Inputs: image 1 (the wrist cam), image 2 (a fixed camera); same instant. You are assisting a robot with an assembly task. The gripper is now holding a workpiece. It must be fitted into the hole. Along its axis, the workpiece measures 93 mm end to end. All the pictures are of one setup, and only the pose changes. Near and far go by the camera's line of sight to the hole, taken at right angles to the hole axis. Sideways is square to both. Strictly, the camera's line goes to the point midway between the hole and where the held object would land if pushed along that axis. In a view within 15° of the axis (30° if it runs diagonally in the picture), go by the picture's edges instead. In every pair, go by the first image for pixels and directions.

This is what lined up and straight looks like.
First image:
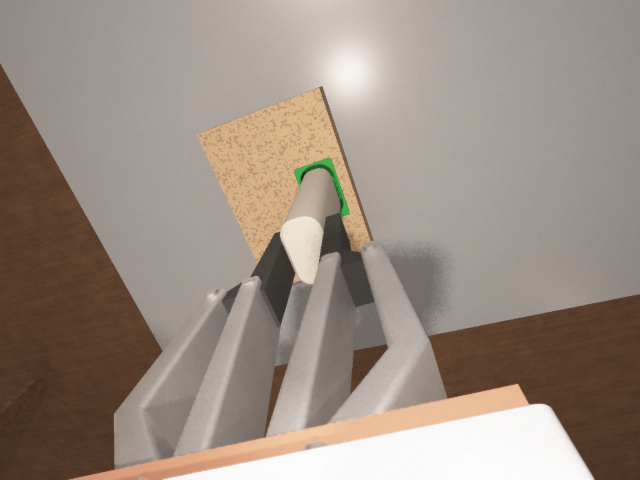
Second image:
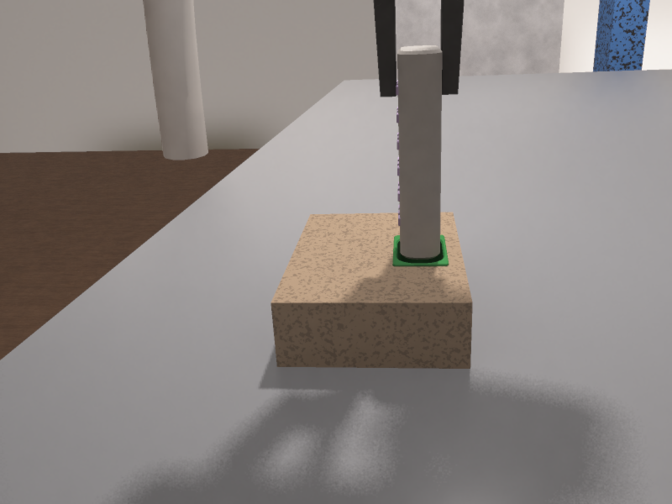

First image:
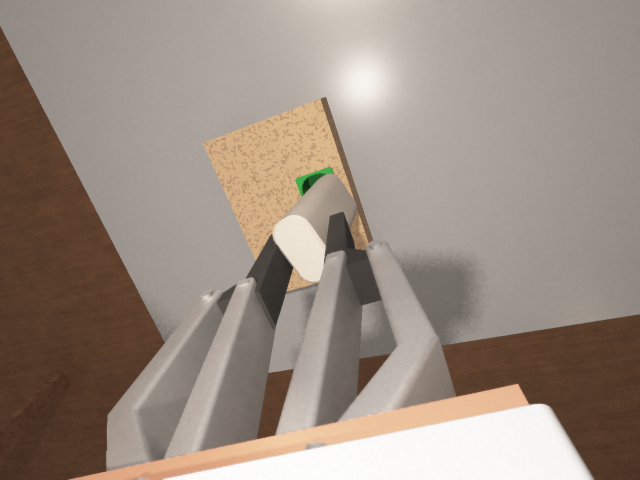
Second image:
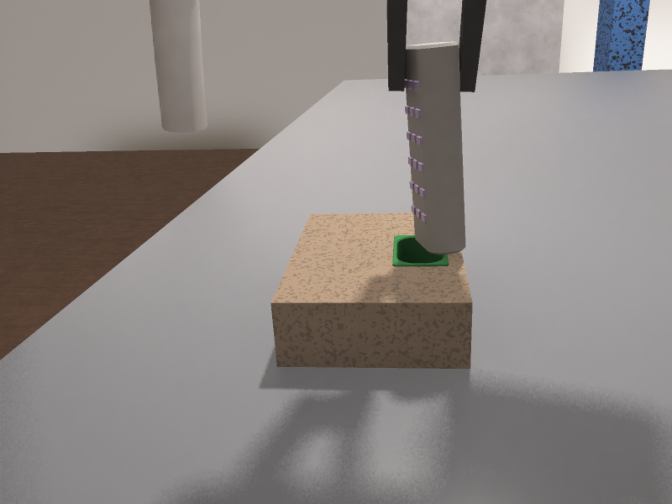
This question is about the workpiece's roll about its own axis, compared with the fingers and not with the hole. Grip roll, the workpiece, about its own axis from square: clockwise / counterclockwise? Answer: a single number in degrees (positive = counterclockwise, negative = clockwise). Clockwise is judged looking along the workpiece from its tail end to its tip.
16

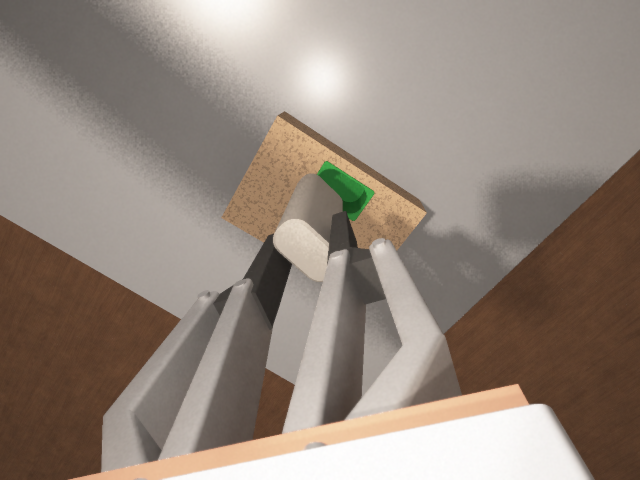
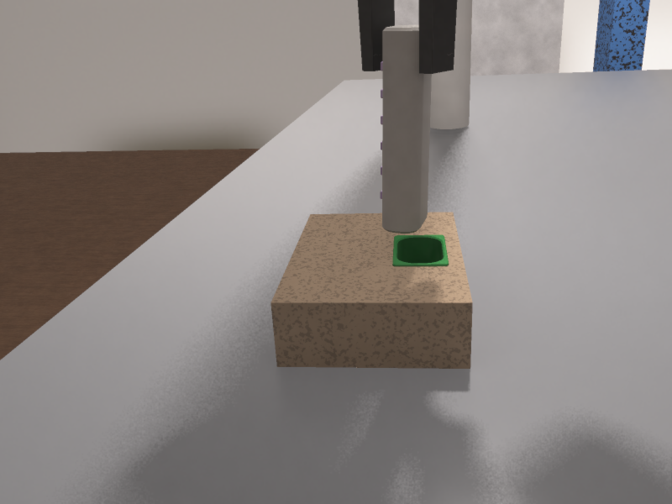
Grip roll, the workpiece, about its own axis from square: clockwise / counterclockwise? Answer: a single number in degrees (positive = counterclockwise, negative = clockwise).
26
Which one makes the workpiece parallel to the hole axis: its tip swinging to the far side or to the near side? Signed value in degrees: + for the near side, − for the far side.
1

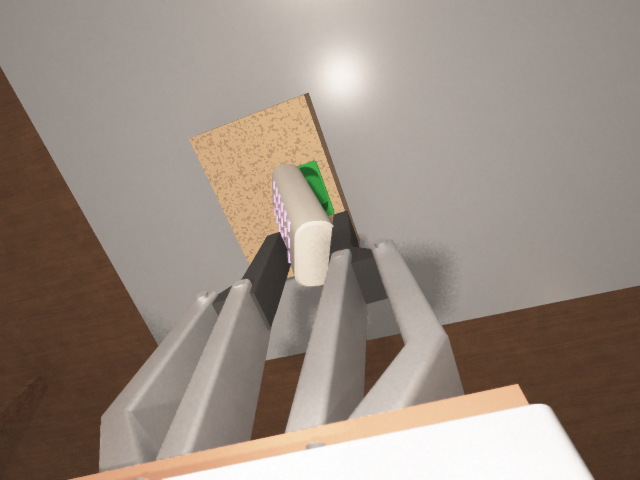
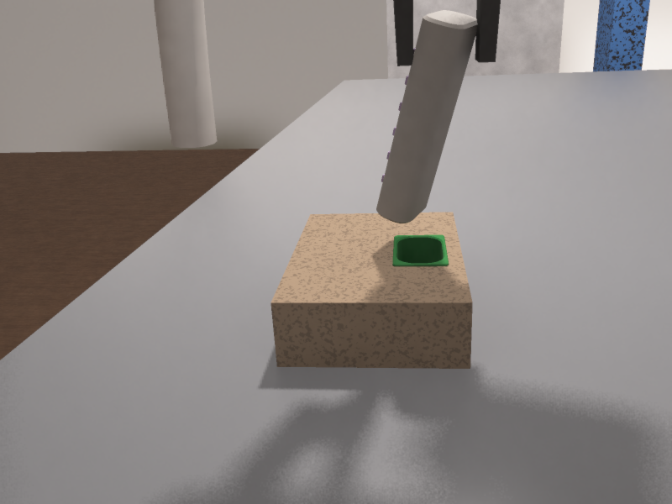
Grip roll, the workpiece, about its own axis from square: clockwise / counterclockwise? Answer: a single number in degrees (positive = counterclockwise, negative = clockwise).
-23

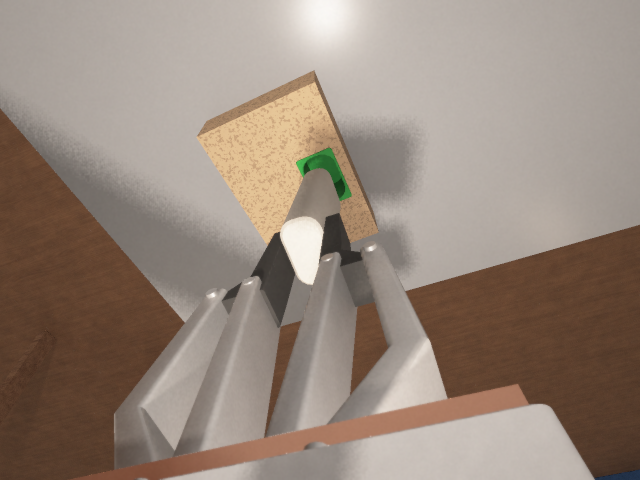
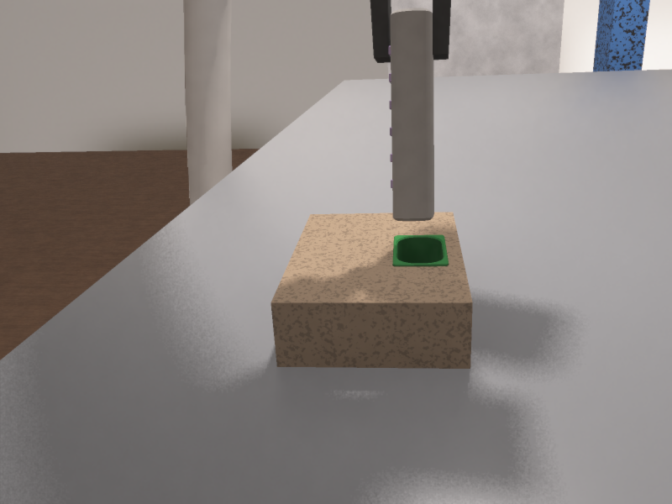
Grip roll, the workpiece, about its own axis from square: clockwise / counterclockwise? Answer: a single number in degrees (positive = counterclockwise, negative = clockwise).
0
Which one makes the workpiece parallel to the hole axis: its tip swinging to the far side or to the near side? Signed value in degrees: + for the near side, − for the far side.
13

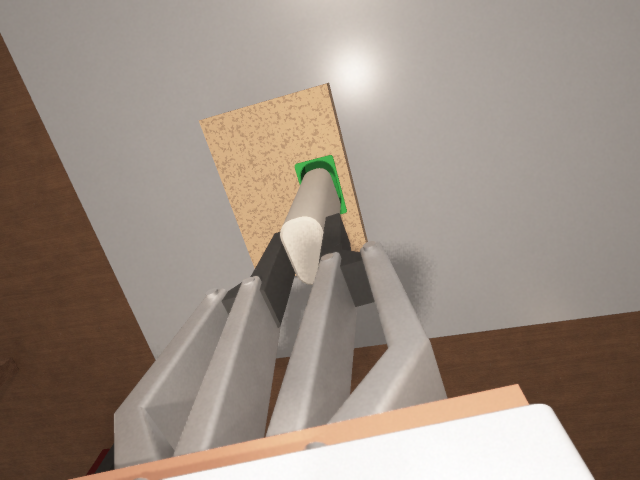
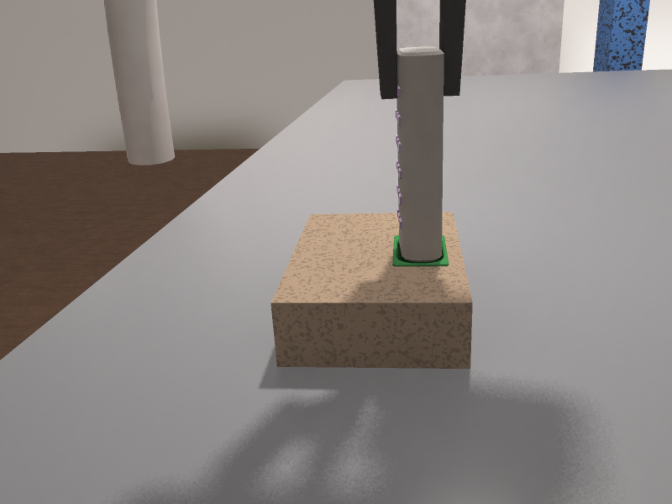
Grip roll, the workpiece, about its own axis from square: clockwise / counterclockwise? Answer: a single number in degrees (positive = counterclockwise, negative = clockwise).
0
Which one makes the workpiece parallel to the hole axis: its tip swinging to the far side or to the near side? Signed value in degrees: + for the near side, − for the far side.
0
